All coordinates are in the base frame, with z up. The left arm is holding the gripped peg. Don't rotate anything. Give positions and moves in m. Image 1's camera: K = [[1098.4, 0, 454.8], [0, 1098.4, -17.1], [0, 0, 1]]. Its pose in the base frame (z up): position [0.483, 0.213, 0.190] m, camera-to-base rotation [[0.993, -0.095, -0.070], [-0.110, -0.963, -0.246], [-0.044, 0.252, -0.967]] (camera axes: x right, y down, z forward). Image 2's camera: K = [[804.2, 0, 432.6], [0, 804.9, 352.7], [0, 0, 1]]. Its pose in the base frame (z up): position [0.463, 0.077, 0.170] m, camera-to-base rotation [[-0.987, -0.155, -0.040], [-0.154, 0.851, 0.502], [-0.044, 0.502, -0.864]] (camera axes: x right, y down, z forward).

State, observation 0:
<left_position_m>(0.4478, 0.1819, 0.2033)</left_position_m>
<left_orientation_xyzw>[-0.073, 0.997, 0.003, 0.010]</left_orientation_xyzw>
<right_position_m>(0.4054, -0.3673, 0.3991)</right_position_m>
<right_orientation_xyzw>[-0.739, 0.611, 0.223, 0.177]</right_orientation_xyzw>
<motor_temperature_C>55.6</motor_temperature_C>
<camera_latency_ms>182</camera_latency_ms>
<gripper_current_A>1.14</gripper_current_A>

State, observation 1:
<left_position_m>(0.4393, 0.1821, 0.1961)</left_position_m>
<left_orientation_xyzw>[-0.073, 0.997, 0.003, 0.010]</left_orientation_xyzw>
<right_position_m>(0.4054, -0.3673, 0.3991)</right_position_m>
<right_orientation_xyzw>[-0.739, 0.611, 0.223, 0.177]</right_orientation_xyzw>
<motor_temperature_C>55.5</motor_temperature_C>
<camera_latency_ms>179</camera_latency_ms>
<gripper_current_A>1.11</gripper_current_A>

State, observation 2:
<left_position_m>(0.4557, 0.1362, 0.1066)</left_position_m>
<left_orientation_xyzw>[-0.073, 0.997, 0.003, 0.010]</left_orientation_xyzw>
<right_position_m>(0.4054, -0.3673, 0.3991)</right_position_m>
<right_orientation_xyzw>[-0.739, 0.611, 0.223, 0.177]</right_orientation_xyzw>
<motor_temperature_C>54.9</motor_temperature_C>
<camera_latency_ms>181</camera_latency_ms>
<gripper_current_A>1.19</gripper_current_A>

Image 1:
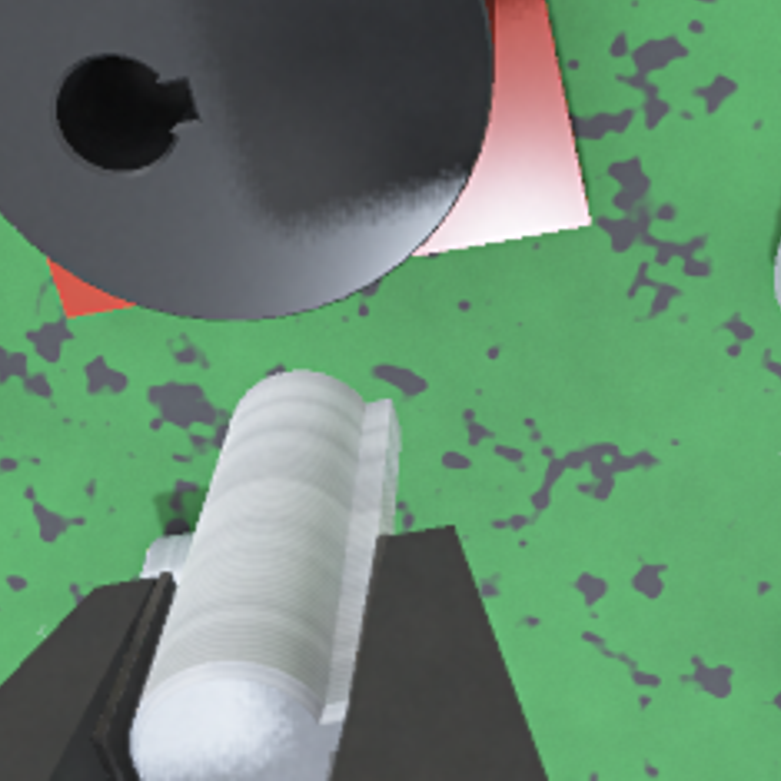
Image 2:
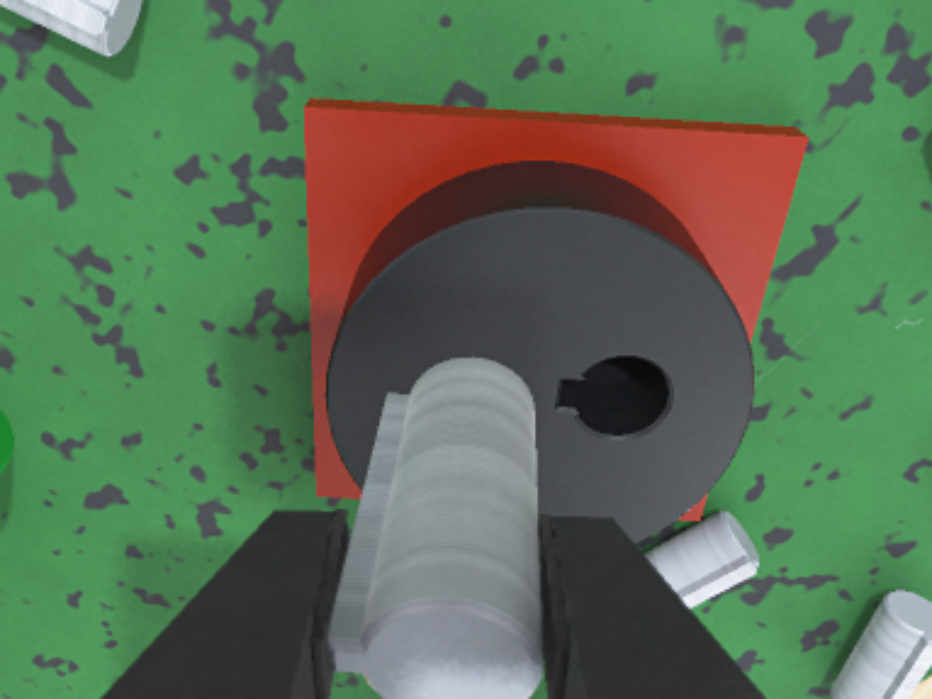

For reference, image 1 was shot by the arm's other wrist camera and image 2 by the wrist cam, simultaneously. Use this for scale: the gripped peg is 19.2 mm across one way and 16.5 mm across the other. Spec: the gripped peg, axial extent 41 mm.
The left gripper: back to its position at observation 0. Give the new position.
(0.4478, 0.1819, 0.2033)
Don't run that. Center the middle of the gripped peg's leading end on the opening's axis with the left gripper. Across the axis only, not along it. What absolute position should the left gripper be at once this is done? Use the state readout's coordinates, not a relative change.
(0.4217, 0.1594, 0.1066)
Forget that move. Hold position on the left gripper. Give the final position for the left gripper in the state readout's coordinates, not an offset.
(0.4557, 0.1362, 0.1066)
